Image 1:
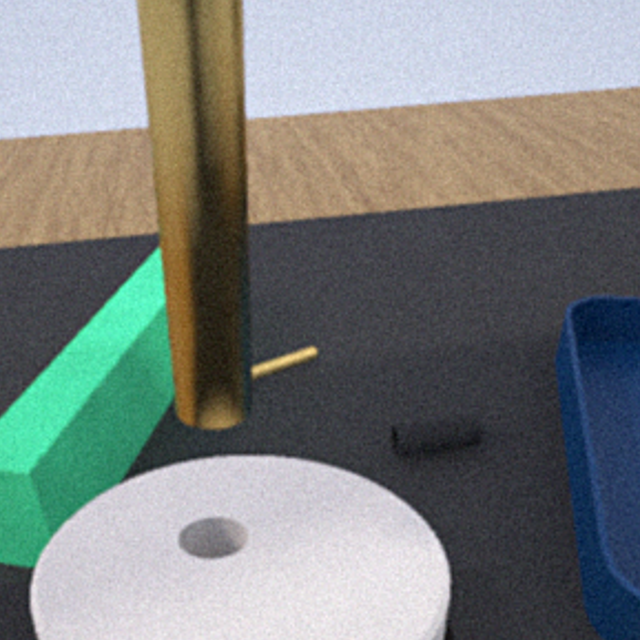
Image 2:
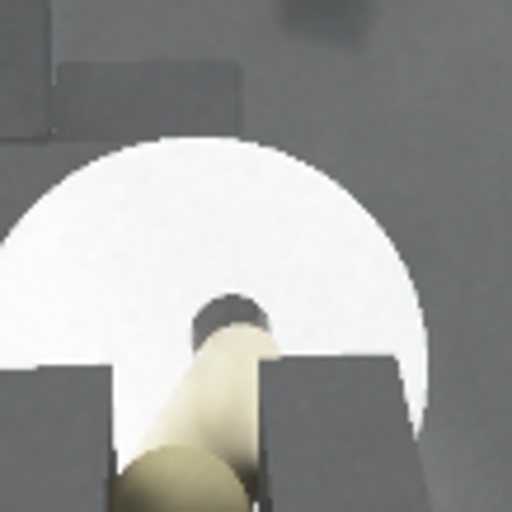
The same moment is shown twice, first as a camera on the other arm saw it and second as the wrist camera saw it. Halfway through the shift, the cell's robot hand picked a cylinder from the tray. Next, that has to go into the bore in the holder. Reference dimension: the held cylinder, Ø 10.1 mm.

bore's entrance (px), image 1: (213, 537)
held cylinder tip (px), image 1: (214, 407)
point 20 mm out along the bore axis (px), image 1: (206, 414)
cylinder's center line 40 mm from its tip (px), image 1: (193, 60)
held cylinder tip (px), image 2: (240, 370)
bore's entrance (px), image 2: (231, 335)
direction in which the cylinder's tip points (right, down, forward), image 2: [0.04, 0.01, 1.00]
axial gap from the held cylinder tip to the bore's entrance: 21 mm
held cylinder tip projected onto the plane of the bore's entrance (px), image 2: (234, 344)
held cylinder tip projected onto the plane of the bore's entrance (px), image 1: (221, 535)
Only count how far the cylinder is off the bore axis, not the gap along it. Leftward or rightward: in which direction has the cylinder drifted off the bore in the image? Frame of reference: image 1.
Rightward
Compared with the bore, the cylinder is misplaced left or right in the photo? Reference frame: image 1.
Right
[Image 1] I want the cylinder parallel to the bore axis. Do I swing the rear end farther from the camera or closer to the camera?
farther
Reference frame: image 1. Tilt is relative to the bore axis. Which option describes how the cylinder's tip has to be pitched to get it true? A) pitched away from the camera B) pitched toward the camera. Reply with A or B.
B
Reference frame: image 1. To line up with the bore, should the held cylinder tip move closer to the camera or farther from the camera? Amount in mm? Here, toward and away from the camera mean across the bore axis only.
0 mm
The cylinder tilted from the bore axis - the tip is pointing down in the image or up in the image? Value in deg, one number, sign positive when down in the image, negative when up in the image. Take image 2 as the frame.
0
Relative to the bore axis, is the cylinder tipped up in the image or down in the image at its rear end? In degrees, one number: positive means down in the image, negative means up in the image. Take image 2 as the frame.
0
